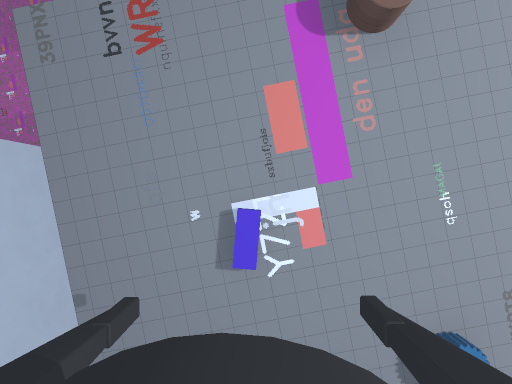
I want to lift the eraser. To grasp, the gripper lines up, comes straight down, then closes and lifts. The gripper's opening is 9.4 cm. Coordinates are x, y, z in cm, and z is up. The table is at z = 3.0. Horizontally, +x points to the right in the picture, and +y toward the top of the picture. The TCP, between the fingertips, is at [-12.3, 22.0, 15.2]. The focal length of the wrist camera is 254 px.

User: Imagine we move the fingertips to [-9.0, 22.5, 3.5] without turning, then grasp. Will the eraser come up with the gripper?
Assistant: No.
